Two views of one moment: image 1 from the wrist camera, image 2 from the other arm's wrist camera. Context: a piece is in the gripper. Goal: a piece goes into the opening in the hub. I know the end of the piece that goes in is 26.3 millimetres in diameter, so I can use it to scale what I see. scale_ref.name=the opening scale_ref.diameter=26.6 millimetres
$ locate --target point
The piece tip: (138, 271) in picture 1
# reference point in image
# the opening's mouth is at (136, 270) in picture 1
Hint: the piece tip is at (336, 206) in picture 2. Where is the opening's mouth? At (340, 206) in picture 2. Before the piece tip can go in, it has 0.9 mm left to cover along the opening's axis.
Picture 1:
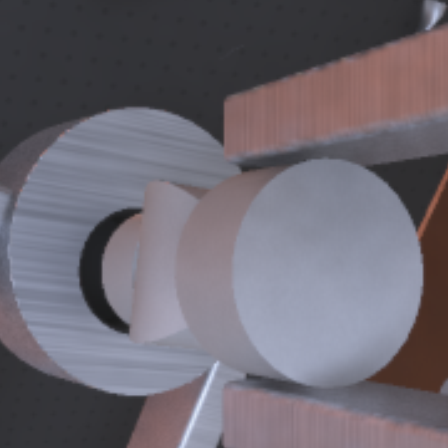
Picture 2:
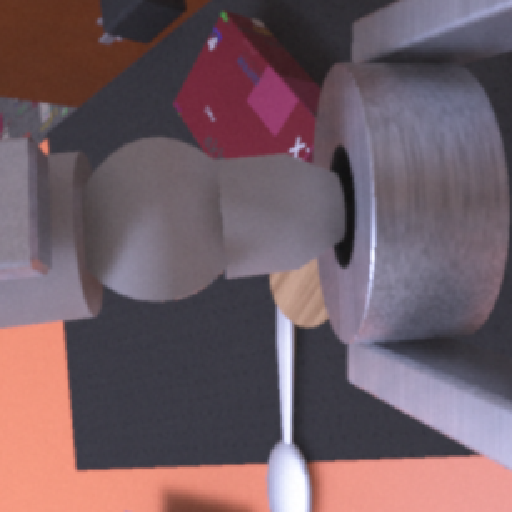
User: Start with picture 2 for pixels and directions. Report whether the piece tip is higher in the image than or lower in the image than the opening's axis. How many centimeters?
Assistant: 0.00 cm
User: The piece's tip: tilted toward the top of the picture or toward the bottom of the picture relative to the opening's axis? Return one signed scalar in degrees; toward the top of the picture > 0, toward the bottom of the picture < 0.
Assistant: 4
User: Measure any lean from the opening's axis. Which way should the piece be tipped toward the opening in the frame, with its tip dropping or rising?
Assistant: dropping
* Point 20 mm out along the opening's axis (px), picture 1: (182, 273)
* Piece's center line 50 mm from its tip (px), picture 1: (252, 272)
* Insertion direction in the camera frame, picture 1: [-0.48, 0.02, 0.88]
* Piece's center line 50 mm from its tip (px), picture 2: (112, 230)
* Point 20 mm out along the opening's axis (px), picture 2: (253, 208)
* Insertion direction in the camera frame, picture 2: [0.99, -0.02, 0.16]
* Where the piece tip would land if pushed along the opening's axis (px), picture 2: (340, 206)
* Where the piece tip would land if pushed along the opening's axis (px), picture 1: (136, 271)
